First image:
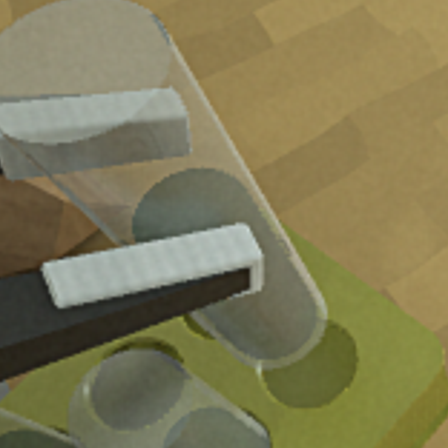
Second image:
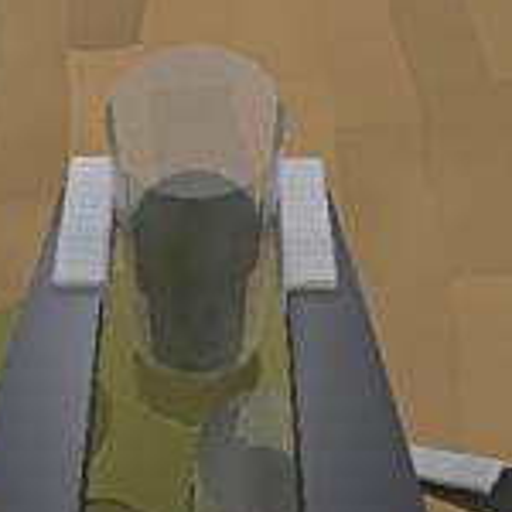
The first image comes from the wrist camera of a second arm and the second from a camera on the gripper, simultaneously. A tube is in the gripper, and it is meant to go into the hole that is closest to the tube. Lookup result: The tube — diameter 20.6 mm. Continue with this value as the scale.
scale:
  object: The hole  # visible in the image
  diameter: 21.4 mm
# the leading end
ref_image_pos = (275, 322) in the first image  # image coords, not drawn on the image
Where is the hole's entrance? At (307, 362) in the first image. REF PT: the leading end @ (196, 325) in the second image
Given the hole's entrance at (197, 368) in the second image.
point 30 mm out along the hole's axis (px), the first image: (259, 303)
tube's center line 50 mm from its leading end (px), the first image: (143, 154)
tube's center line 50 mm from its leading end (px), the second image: (195, 178)
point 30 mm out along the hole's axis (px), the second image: (198, 305)
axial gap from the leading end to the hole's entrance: 21 mm
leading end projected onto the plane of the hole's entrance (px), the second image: (195, 368)
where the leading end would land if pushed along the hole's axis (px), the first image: (307, 361)
